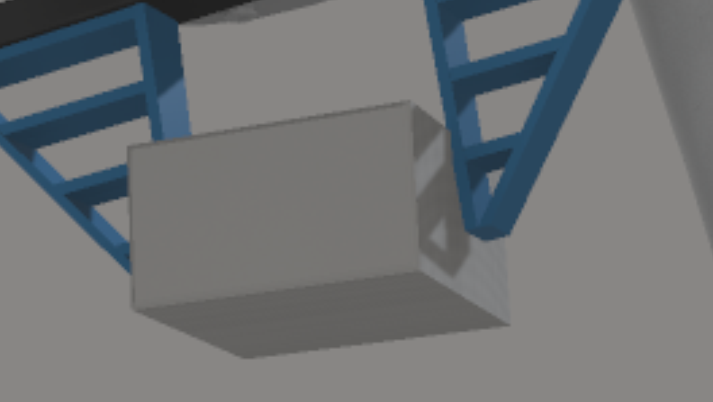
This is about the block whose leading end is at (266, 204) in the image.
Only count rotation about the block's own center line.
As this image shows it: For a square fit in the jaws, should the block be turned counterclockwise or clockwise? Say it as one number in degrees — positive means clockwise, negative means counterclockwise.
-6
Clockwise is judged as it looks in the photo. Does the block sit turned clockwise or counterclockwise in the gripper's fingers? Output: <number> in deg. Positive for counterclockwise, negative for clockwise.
-6
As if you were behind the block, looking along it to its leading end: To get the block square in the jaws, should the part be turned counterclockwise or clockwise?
clockwise
